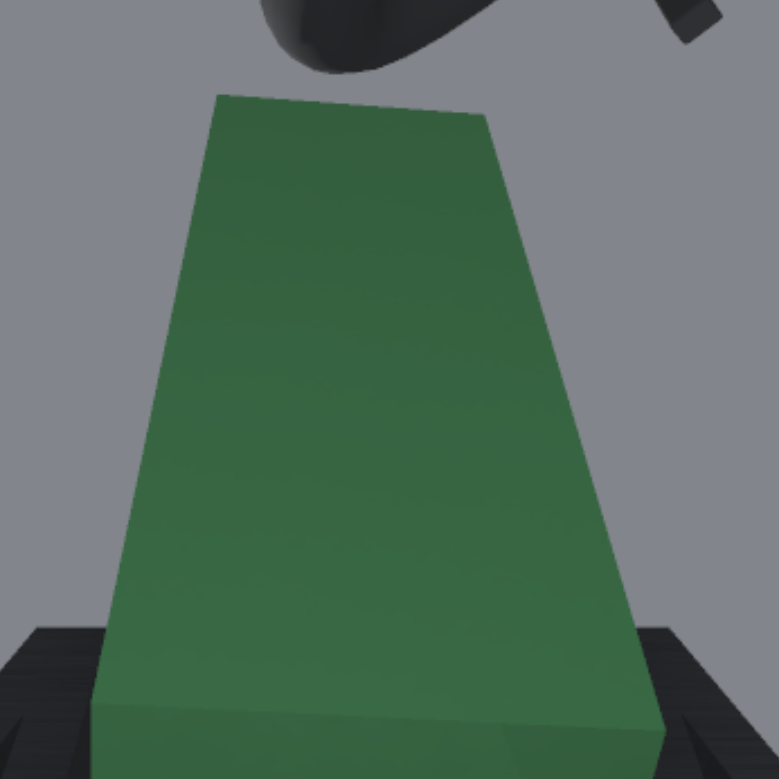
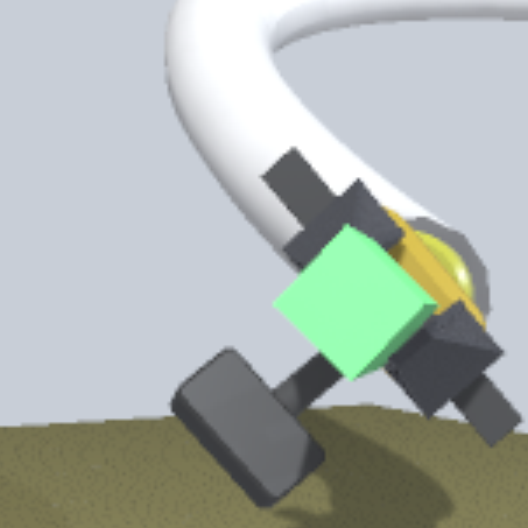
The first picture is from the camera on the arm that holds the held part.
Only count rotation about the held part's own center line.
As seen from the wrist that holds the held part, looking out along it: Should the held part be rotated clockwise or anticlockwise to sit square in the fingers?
Anticlockwise

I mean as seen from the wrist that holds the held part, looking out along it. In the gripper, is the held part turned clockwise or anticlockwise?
Clockwise

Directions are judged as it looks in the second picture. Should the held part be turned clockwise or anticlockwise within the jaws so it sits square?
Clockwise
